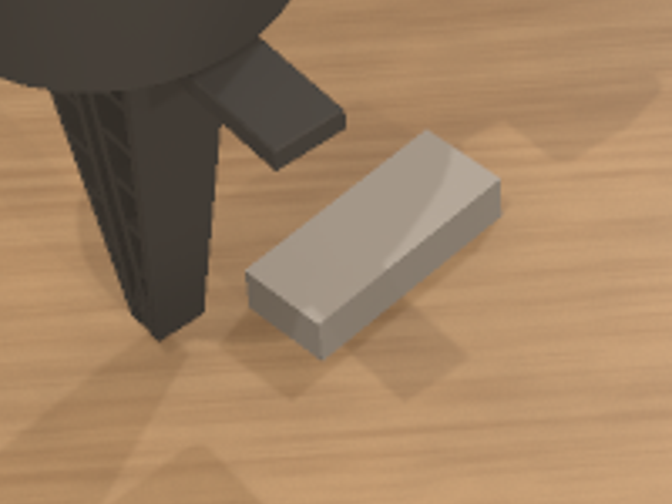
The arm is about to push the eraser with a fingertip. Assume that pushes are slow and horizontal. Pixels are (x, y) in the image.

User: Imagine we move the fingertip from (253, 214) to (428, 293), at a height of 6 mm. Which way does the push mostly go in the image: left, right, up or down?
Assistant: right

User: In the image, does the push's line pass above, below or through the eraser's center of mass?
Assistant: Below it

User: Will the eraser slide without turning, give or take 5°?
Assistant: No
